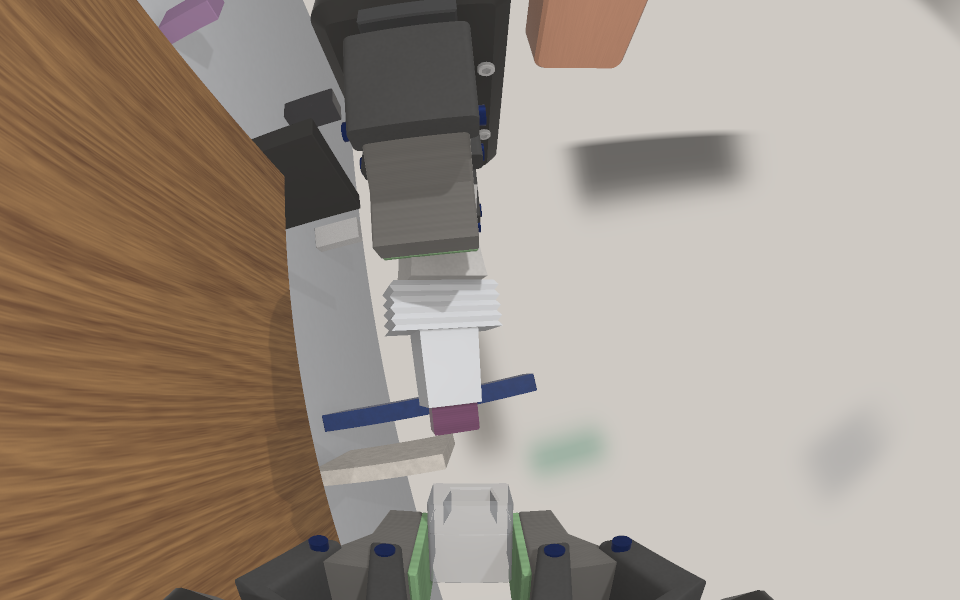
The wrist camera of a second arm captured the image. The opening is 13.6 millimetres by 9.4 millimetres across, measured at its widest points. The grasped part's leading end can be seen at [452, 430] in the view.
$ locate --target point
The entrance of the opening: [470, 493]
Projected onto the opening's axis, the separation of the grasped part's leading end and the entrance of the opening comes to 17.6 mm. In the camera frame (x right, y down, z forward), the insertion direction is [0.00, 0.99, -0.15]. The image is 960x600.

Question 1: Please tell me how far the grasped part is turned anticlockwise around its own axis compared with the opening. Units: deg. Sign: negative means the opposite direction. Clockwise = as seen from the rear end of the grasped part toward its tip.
22
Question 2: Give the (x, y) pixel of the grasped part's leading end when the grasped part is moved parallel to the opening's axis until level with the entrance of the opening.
[453, 494]
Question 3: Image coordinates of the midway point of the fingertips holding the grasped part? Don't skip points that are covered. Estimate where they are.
[435, 267]
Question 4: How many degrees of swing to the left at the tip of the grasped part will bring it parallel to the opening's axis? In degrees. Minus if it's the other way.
5
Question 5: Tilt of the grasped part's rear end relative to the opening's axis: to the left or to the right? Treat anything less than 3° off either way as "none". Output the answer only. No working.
left
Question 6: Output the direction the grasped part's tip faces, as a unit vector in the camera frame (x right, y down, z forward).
[0.10, 0.98, -0.19]
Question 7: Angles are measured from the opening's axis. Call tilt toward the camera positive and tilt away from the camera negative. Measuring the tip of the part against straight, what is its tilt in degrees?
+2°
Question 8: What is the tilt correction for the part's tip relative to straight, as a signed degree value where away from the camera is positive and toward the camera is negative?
+2°
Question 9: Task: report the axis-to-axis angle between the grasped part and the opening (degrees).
6
